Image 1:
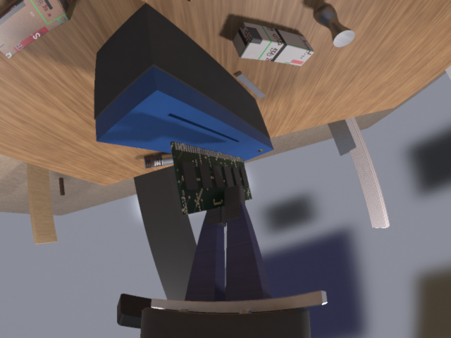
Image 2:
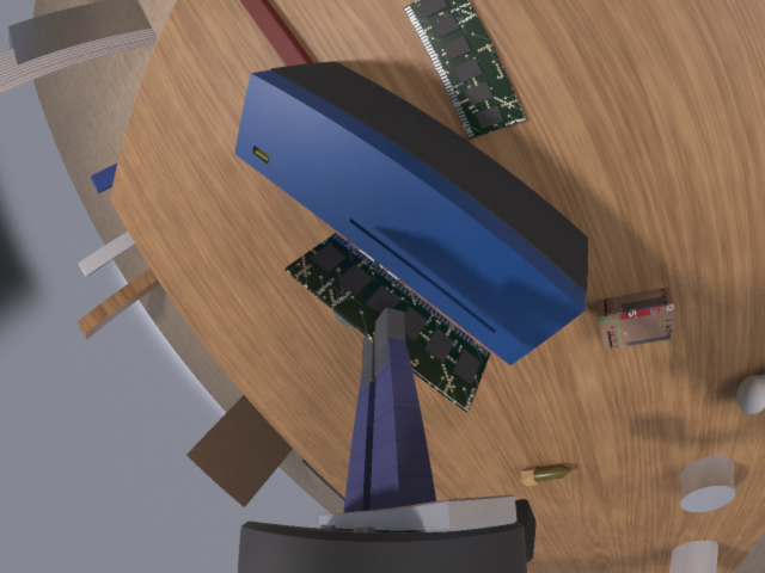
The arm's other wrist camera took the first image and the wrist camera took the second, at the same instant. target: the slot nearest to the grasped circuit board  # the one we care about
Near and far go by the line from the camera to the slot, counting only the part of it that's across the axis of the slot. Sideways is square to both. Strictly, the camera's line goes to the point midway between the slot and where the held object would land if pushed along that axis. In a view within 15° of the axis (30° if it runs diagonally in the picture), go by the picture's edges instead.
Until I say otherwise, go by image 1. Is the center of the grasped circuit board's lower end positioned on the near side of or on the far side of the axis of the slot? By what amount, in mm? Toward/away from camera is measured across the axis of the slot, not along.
near side, 0.8 mm
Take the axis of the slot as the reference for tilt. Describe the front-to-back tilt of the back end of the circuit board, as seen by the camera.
Leaning away from the camera
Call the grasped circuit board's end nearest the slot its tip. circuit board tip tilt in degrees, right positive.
4
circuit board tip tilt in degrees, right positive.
4
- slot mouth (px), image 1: (212, 131)
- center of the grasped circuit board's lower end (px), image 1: (216, 151)
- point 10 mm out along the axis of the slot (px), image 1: (216, 144)
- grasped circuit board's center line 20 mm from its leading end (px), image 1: (222, 182)
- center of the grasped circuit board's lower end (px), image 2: (412, 293)
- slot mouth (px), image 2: (422, 275)
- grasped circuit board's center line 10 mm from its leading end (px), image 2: (403, 305)
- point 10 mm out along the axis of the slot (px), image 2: (413, 287)
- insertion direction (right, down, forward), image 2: [0.48, -0.54, 0.69]
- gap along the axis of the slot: 14.8 mm
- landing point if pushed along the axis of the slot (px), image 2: (426, 275)
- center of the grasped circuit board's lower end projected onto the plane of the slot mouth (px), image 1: (210, 131)
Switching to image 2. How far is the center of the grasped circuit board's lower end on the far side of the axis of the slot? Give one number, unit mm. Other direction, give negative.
-1.1
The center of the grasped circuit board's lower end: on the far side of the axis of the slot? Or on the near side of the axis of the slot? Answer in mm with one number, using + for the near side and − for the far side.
1.1
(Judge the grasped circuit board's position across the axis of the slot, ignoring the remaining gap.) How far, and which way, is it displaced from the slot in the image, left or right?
1.4 mm right
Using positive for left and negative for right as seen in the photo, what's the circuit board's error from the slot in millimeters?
-1.4 mm
